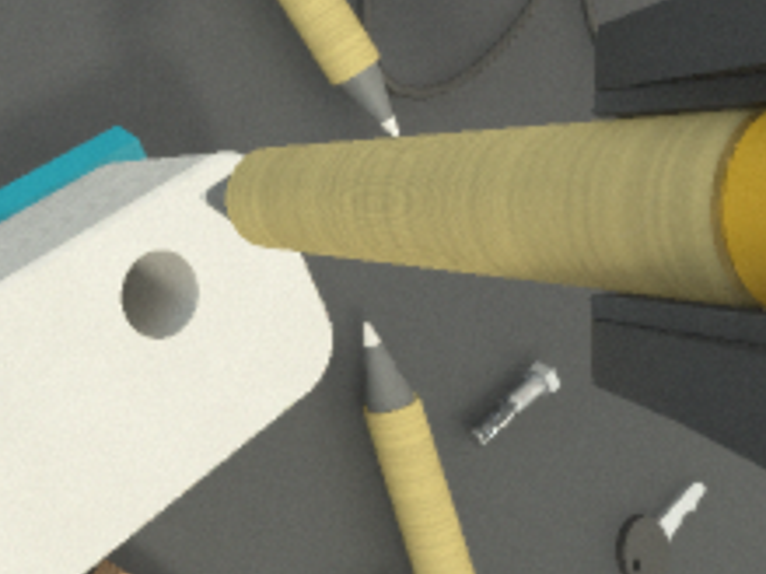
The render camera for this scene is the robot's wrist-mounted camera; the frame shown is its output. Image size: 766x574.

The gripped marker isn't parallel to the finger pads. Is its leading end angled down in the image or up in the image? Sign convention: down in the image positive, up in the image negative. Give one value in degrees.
0
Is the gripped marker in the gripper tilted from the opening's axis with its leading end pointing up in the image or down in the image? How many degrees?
up, 1 degree
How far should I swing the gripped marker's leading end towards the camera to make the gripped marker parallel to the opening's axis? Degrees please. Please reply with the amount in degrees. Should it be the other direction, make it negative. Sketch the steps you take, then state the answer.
If it were straight, the gripped marker would be seen about 32° from end-on
It's seen about 27° from end-on
Its back end leans 32 - 27 = 5° closer to the camera, so its leading end points farther from the camera
Answer: +5
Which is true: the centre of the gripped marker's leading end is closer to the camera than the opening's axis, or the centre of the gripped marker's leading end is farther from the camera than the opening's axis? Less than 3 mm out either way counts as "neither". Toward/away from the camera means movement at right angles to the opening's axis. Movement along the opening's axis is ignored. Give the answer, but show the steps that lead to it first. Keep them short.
Leading end at (203, 196), opening at (160, 294)
Gap along the axis ≈ 9.0 mm
Pushed straight in, it lands at (178, 196)
Its miss has a component of 9.2 px farther from the camera
Scale that way ≈ 4.65 px/mm
Offset = 9.2 / 4.65 = 2.0 mm
Answer: neither
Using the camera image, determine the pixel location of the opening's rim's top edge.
(164, 249)
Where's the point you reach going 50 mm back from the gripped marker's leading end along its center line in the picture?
(383, 200)
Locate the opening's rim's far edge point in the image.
(198, 296)
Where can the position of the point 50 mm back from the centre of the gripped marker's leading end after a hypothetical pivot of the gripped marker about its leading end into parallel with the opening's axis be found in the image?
(410, 193)
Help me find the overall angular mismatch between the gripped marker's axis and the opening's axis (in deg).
5 degrees
